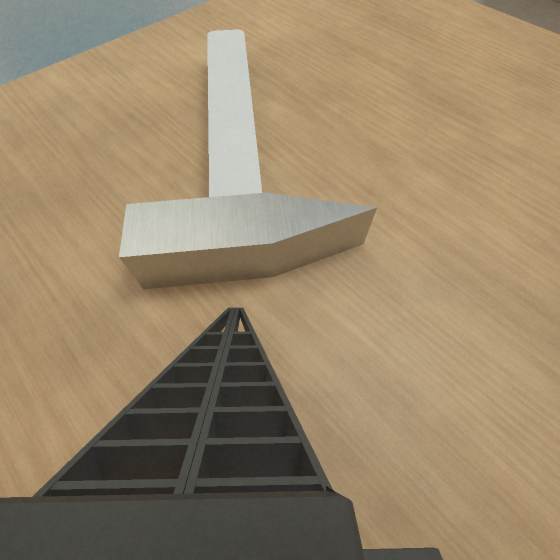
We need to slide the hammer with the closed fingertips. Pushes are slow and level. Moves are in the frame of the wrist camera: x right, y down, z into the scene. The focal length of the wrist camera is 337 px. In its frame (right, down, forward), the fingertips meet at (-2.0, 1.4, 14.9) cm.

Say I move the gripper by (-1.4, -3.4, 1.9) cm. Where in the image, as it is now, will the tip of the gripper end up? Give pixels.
(213, 240)

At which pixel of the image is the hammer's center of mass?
(231, 225)

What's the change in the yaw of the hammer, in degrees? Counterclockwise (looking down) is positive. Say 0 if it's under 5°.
-10

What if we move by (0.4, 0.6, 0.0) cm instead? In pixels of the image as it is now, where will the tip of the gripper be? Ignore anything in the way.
(245, 326)

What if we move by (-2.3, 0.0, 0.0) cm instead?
(184, 312)

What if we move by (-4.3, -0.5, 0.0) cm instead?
(139, 301)

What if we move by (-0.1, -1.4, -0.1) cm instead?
(232, 280)
